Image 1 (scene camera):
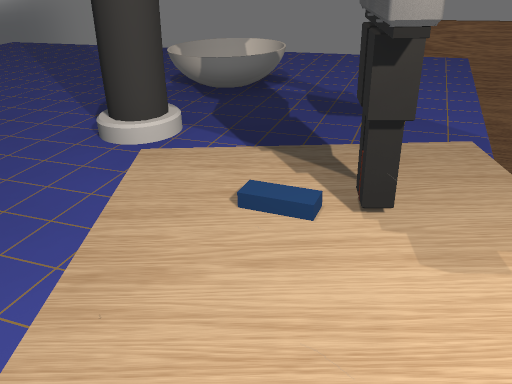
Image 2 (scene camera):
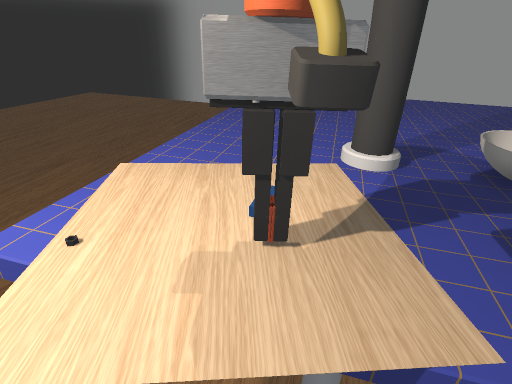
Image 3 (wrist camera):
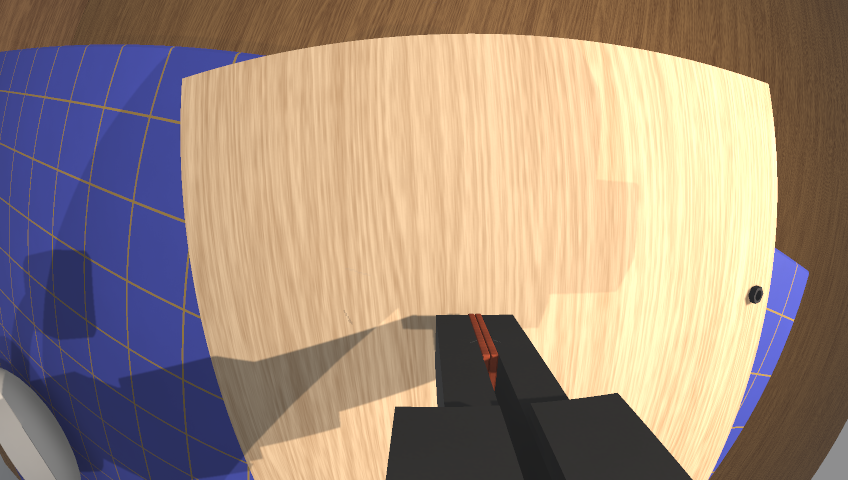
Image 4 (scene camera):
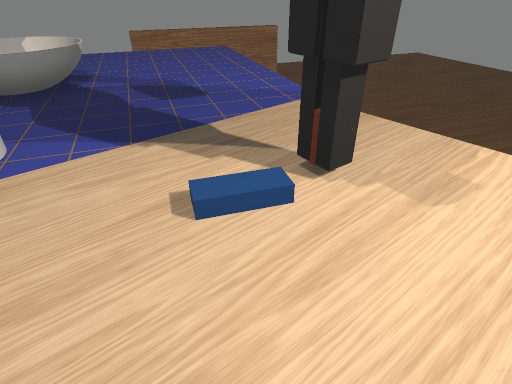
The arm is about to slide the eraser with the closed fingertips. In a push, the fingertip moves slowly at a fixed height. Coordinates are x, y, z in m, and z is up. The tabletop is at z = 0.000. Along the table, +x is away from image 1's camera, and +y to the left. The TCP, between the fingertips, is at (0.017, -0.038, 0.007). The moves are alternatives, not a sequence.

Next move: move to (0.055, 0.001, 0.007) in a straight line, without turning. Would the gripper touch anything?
No

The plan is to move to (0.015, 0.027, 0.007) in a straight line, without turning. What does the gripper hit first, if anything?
The eraser

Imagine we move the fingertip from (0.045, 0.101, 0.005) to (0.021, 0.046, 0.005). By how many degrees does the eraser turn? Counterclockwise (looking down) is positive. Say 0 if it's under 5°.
18

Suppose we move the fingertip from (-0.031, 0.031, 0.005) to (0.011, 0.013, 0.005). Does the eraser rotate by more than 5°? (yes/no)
yes

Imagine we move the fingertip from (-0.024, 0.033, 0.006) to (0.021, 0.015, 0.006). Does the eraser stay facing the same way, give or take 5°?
No.

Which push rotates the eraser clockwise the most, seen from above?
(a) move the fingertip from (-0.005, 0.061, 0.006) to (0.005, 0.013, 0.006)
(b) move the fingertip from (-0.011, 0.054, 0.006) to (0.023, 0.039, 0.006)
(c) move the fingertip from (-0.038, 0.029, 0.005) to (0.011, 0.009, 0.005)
(b)
